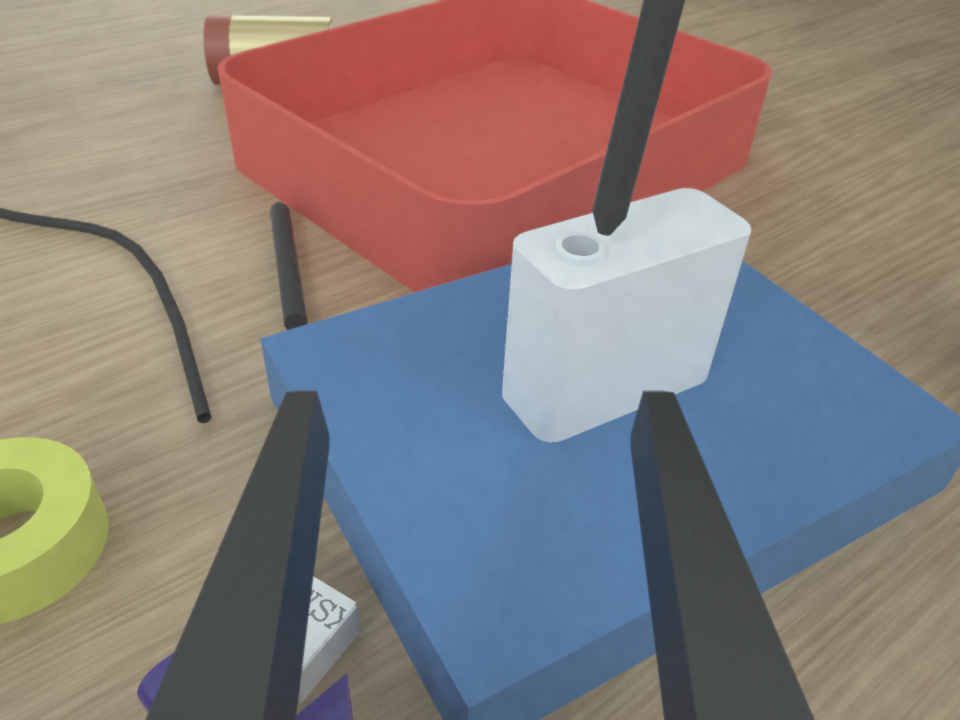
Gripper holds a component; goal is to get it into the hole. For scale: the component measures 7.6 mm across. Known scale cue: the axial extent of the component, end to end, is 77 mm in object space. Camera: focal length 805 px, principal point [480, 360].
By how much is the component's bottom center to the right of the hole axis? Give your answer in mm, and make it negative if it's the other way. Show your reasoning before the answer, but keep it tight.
Bottom at [604, 232], hole at [580, 245]
Gap along the axis ≈ 3.8 mm
Pushed straight in, it lands at [601, 247]
Its miss has a component of 21.5 px right
Scale that way ≈ 4.52 px/mm
Offset = 21.5 / 4.52 = 4.8 mm
Final answer: 4.8
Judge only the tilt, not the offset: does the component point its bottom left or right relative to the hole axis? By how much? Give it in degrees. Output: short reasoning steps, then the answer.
Bottom at [604, 232]
30 mm back along its center line: [639, 94]
If it were straight, that would be at [625, 100]
The difference has a component of 13.6 px right
At about 5.12 px/mm, that's 13.6 / 5.12 = 2.7 mm
Its upper end leans asin(2.7 / 30) = 5° that way, so its bottom points left
Final answer: 5° left
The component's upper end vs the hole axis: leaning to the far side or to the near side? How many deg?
9° to the far side
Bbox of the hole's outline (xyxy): [561, 235, 599, 255]
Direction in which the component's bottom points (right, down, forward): [-0.15, 0.83, 0.53]
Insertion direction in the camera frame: [-0.04, 0.75, 0.65]
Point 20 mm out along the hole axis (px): [592, 163]
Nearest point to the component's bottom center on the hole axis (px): [582, 230]
